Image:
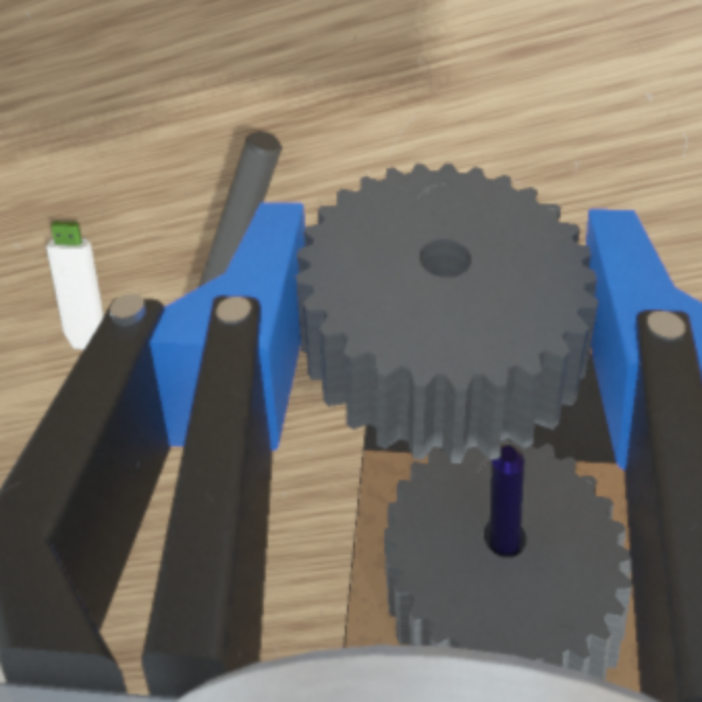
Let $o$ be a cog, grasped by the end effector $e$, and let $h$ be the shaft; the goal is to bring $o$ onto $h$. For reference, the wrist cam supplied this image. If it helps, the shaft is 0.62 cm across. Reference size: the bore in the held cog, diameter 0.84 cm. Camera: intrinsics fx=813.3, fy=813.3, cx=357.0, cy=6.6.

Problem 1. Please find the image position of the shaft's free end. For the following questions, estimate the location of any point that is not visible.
[508, 454]
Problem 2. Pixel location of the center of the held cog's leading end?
[441, 327]
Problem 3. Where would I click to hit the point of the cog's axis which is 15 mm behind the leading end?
[445, 261]
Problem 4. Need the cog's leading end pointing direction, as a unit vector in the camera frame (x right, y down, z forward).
[0.02, 0.88, 0.47]
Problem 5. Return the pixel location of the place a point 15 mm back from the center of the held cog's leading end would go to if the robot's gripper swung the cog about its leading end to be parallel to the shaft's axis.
[441, 256]
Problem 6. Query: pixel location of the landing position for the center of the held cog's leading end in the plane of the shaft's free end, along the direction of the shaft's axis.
[442, 461]
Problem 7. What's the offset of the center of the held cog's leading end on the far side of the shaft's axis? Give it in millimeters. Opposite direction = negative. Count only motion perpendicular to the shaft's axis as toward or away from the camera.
-2.9
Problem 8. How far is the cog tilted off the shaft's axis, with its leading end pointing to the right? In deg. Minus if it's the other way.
-2
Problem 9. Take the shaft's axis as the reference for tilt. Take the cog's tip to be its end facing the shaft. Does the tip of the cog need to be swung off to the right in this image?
Yes.
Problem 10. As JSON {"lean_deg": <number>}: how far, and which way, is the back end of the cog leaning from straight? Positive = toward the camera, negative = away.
{"lean_deg": 4}
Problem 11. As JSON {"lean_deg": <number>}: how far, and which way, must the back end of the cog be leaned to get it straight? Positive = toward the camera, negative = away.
{"lean_deg": -4}
